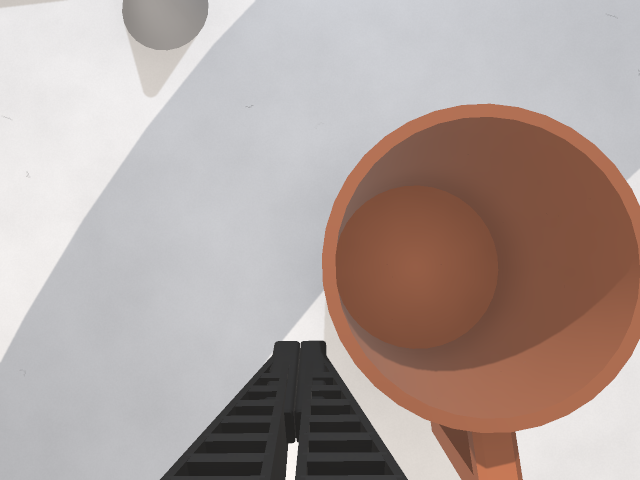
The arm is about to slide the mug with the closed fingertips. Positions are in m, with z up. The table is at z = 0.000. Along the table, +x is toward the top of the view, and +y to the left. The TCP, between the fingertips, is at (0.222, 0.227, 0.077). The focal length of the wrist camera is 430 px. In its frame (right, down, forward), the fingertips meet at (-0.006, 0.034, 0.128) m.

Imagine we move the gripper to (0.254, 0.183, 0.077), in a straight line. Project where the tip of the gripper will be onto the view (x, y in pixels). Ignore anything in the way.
(447, 248)

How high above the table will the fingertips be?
0.077 m

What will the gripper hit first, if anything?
The mug

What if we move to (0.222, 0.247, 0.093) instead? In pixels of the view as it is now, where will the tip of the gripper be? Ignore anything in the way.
(220, 367)

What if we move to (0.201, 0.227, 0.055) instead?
(305, 404)

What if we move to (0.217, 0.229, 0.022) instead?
(306, 341)
